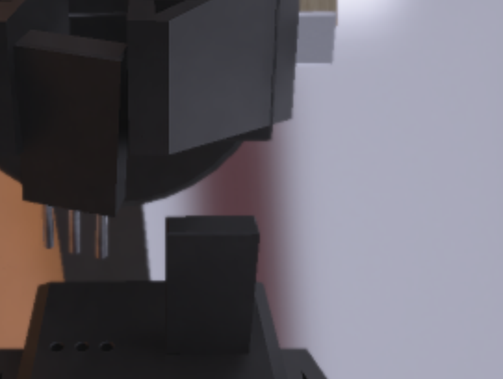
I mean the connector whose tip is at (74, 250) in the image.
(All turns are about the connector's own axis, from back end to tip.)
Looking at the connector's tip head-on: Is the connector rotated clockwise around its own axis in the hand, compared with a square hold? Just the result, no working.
no

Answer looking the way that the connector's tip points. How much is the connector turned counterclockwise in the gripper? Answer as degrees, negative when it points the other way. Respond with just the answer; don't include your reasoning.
-13.4

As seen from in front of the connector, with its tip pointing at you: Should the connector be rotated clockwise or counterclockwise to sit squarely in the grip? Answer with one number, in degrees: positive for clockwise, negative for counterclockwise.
13.4

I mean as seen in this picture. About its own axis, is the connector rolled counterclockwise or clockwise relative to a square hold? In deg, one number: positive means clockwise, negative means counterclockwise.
13.4
